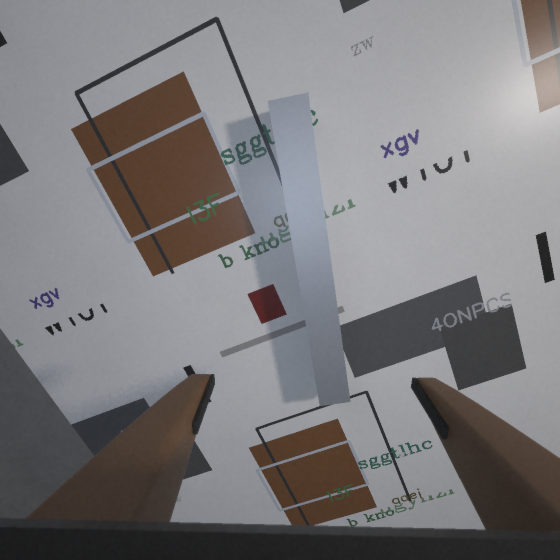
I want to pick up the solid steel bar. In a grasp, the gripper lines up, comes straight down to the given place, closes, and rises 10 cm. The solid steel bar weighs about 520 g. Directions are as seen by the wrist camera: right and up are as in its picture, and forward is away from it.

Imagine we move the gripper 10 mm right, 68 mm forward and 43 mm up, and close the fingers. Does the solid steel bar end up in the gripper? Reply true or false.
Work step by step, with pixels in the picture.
Open fingertips: (258, 263) and (379, 264)
Their height above the table: 11 mm
Way in: clear.
The fingers overlap it by 10 mm from their tips.
Width at the pads: 19 mm
Once gripped, the pads press on it about 10° from head-on.
Weight: about 520 g
Center of mass: (313, 267), 2 mm horizontally from the middle of where it's gripped
The pads can hold that.
Answer: true
